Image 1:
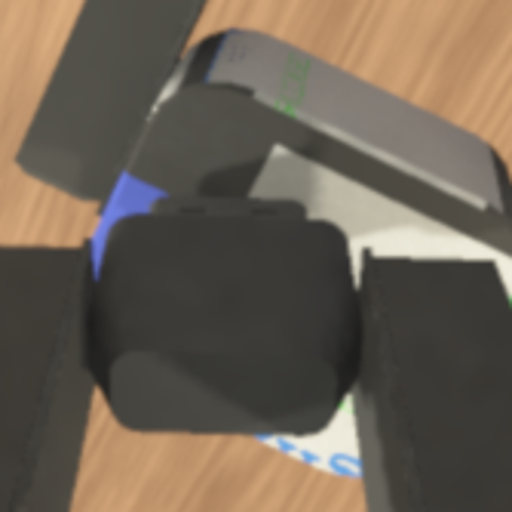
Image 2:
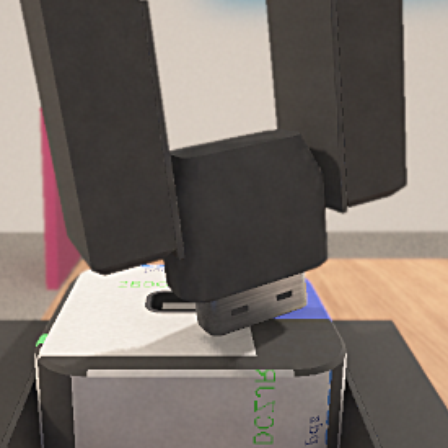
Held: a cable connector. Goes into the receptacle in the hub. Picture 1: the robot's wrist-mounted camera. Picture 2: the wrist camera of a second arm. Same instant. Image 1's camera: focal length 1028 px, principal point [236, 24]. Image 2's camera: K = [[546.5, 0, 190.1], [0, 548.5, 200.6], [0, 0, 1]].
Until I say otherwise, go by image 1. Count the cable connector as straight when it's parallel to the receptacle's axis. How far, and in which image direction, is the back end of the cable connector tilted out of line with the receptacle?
8° to the right
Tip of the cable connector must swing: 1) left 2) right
2
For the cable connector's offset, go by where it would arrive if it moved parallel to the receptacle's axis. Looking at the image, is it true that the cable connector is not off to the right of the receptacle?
Yes
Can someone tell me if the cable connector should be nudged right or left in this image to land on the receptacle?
It should be nudged right.
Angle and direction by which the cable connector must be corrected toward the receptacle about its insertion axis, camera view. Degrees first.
23° clockwise
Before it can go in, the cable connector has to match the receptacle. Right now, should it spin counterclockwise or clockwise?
clockwise
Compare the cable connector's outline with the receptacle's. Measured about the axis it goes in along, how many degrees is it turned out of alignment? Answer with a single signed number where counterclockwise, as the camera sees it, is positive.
+23 degrees
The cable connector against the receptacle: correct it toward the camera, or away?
away
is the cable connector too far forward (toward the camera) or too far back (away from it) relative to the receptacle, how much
too far forward, 8.3 mm
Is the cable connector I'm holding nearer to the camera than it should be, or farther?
It's nearer than it should be.
